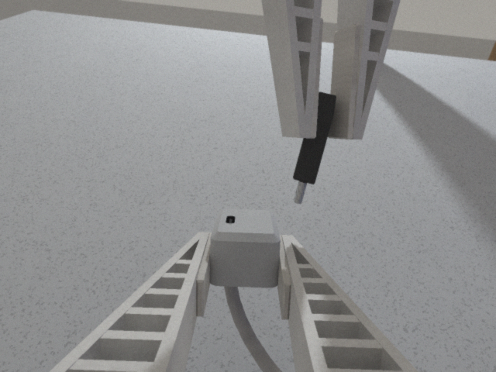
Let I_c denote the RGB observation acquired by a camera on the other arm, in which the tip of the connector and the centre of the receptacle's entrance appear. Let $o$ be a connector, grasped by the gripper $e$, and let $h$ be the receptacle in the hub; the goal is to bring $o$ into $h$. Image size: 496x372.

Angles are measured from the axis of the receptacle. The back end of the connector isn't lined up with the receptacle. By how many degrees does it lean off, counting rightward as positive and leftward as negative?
+12°
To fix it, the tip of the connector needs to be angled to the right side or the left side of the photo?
It needs to be angled to the right side.
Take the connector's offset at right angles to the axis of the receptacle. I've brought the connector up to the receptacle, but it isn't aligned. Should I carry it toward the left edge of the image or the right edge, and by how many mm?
The left edge, 21.2 mm
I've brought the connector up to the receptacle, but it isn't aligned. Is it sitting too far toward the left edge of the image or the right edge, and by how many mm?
The right edge, 21.2 mm
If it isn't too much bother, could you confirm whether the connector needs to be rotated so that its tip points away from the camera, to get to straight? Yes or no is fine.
Yes
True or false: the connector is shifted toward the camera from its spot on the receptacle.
False
